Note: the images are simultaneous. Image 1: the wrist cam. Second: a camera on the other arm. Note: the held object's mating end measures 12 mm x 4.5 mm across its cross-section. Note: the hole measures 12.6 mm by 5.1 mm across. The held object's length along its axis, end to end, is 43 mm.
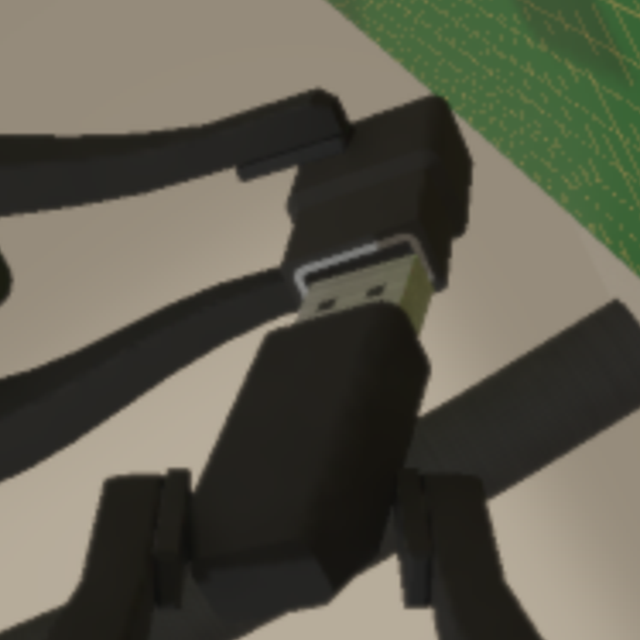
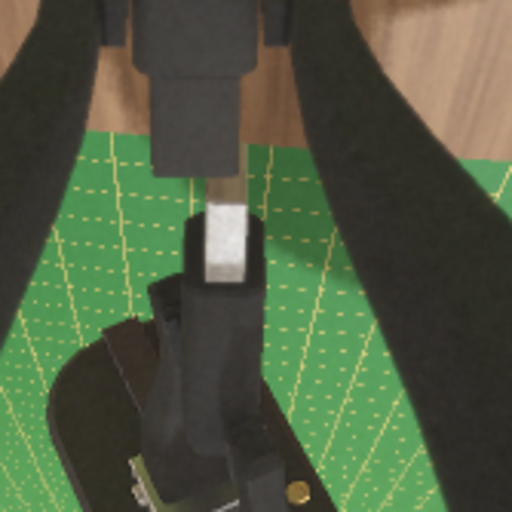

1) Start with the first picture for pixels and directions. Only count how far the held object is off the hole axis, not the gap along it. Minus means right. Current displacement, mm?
-1.1 mm

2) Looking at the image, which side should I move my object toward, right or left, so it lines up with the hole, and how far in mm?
Left, 1.1 mm

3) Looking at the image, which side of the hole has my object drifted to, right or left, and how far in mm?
Right, 1.1 mm

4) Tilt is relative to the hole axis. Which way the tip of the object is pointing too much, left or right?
It points too much to the right.

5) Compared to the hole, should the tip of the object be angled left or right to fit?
Left.

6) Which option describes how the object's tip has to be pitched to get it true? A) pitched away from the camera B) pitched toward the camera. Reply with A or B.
A

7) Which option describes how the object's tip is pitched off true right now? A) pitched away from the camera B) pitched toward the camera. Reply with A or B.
B

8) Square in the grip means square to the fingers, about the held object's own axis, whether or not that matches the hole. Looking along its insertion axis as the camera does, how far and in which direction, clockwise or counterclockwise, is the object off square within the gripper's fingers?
It's 26° counterclockwise off square in the fingers.

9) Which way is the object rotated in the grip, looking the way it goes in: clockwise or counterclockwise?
counterclockwise

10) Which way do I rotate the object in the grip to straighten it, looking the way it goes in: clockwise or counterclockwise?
clockwise

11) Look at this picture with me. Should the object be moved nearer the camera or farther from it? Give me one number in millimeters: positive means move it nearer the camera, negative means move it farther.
-5.0 mm
